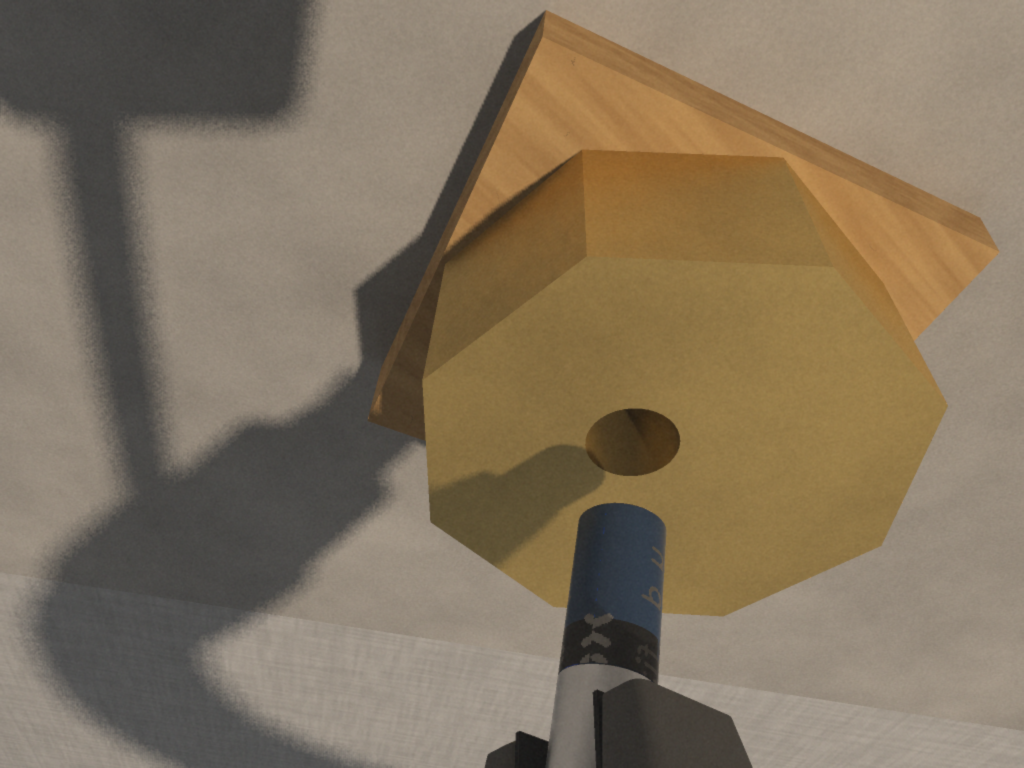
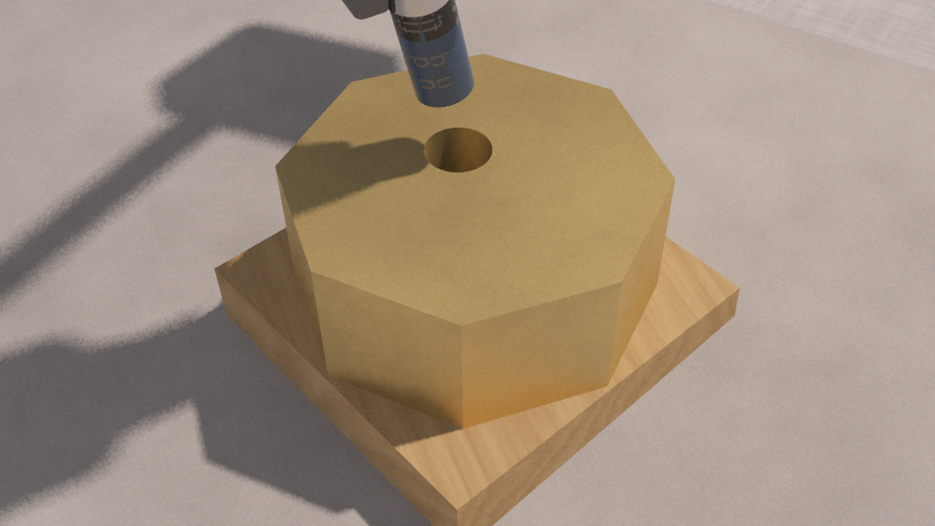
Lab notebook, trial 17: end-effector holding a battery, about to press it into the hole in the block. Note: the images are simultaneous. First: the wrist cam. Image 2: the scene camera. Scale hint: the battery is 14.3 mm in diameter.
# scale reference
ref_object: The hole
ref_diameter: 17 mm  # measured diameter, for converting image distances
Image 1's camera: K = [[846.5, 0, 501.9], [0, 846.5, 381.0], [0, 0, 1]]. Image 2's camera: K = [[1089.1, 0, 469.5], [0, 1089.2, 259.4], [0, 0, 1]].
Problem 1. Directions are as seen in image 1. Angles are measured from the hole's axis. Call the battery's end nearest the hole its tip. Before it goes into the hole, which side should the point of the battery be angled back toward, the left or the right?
It should be angled back toward the left.
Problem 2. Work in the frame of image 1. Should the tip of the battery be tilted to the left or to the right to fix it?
The tip should be tilted to the left.
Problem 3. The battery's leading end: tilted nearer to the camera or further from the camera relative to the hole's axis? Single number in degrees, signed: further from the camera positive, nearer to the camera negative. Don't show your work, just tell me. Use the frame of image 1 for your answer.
-8
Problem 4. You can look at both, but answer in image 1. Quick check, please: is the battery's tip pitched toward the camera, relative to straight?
Yes
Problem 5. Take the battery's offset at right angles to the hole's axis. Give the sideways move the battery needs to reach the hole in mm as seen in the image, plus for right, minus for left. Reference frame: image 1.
+2.9 mm
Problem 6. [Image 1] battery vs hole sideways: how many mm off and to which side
2.9 mm, left
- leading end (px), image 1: (622, 525)
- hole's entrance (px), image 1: (632, 443)
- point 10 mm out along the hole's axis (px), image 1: (636, 484)
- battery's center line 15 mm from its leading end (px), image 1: (614, 609)
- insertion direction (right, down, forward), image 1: [0.05, -0.64, 0.77]
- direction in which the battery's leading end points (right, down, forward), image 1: [0.17, -0.74, 0.65]
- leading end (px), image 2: (444, 87)
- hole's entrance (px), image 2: (458, 149)
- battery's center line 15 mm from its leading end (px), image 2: (431, 37)
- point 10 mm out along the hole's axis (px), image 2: (457, 117)
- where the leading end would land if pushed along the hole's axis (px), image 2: (446, 148)
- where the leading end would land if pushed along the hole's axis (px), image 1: (616, 445)
